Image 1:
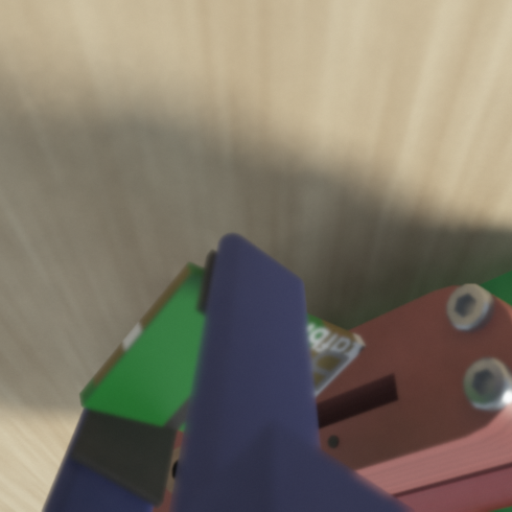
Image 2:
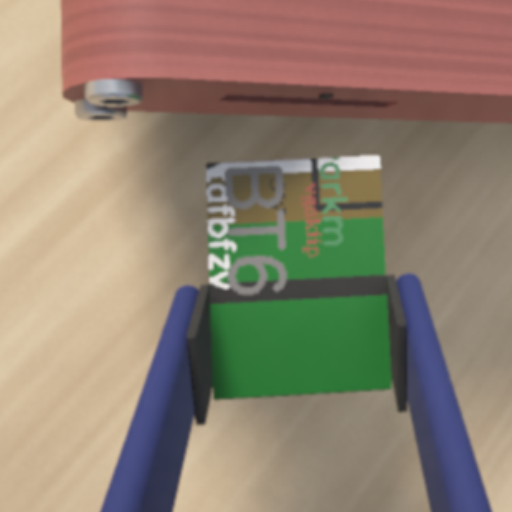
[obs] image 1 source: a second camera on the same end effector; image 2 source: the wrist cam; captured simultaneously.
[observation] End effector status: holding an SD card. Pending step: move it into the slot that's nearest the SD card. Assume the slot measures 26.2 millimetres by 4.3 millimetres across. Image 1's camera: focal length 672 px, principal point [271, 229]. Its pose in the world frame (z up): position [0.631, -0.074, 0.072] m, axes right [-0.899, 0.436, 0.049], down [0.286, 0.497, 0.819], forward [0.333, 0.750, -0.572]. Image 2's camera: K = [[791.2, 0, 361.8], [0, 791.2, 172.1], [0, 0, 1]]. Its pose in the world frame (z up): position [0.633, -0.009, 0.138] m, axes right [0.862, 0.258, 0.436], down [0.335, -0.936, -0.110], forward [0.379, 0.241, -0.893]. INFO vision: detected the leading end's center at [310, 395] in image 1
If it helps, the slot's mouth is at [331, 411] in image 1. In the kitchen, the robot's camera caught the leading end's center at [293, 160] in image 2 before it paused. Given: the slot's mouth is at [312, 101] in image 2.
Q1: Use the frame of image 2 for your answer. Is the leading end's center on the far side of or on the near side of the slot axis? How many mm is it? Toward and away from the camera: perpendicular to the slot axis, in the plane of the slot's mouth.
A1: 1.6 mm to the near side

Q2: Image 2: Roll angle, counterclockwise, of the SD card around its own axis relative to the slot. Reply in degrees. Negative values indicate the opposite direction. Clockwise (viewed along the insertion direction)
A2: +23

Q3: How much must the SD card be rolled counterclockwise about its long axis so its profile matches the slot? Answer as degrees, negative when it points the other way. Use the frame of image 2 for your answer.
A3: -23

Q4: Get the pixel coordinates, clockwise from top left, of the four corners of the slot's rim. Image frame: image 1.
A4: [273, 420], [394, 372], [398, 400], [274, 445]

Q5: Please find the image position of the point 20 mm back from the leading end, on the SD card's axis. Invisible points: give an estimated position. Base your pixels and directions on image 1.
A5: [208, 361]

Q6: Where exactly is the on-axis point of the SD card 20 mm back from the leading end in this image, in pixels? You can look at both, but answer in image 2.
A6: [299, 304]

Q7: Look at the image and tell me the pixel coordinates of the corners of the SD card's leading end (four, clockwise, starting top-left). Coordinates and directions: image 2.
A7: [205, 162], [379, 155], [378, 157], [208, 164]

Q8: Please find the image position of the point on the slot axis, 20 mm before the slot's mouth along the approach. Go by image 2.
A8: [318, 241]

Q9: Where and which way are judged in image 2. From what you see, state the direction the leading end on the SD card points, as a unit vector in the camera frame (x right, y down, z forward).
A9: [-0.05, -0.99, 0.10]

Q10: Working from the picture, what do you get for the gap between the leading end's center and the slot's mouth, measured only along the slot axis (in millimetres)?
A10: 8.5

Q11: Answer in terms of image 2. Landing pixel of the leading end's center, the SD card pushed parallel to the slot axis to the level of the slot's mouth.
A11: [291, 100]

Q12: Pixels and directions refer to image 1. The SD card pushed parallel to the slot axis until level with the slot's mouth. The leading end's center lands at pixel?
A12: [347, 407]
